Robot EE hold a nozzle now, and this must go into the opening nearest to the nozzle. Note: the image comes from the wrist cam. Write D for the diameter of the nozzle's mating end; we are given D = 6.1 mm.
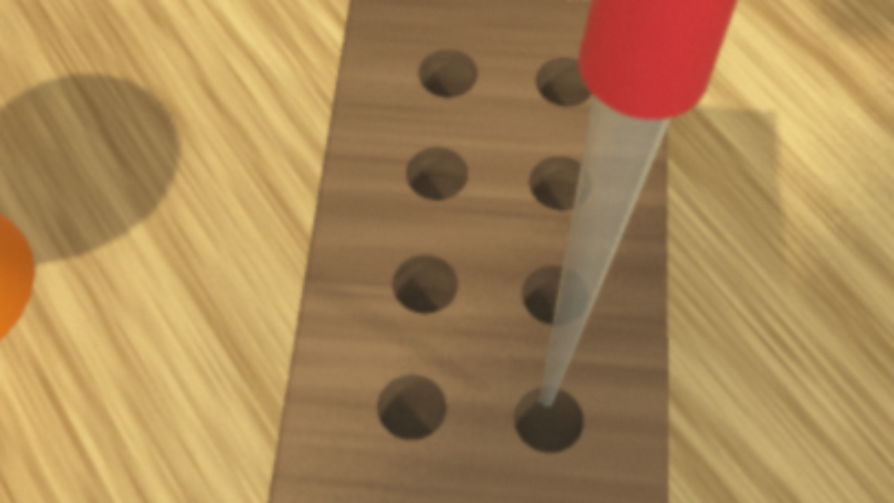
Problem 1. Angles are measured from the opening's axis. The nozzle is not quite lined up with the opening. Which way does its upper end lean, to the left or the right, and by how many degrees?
To the right, 4.8°
